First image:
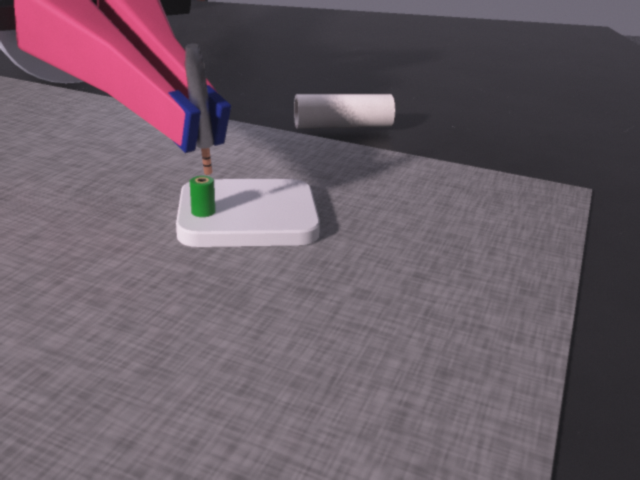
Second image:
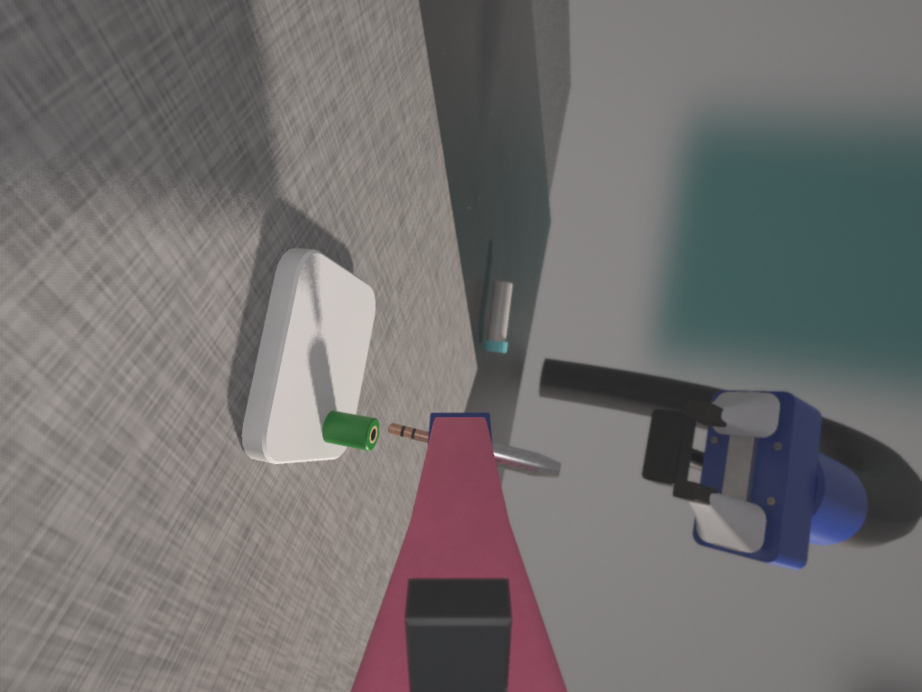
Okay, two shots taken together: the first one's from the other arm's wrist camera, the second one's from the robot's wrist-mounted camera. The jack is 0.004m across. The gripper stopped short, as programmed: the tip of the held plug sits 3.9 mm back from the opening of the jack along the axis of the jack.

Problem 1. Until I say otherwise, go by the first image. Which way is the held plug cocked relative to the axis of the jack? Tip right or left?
right
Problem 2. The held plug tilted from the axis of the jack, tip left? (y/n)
no
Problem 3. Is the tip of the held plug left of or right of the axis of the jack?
right
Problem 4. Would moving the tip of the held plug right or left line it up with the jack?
left
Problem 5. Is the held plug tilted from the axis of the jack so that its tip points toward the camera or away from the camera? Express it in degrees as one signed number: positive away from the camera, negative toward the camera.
8.8
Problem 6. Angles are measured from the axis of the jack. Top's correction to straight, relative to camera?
8.8° away from the camera.
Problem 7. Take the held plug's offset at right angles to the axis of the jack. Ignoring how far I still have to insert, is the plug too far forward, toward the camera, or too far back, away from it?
It's too far forward.
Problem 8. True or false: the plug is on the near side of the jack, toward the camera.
True
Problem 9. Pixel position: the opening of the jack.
(201, 180)
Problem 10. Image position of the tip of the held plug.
(208, 173)
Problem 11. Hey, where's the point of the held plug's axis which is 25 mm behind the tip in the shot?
(201, 119)
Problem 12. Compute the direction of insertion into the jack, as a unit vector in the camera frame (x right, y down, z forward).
[-0.05, 0.88, 0.48]
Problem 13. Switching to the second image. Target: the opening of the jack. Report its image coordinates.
(373, 434)
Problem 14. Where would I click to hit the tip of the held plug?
(389, 427)
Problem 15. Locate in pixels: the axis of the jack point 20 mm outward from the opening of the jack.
(433, 446)
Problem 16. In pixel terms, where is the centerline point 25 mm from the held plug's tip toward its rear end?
(465, 446)
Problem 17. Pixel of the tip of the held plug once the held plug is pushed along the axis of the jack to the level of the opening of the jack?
(377, 425)
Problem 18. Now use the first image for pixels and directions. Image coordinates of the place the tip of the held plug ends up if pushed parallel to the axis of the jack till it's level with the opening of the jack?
(208, 182)
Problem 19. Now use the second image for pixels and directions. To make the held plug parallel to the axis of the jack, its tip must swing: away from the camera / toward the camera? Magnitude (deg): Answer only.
9.2 degrees away
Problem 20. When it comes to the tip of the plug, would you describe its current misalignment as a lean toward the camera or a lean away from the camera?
Toward
